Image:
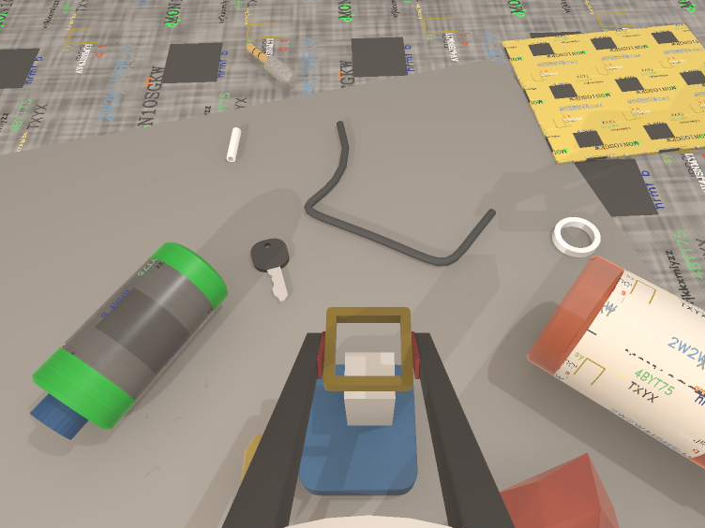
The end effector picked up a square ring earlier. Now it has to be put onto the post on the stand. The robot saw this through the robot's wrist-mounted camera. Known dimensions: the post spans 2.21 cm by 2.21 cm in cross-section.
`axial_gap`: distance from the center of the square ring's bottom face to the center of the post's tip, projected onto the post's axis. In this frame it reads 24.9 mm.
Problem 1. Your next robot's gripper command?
It's lined up and straight, so slide it straight on.
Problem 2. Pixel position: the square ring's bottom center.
(368, 351)
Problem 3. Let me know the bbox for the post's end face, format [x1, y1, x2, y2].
[344, 352, 395, 398]
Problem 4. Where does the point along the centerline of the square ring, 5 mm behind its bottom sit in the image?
(368, 346)
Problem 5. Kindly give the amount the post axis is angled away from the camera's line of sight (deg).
22.8°
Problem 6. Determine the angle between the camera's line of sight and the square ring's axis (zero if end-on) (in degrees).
25.5°
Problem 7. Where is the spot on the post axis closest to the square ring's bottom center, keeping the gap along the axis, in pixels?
(369, 350)
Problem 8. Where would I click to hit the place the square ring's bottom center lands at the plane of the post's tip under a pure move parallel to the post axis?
(368, 375)
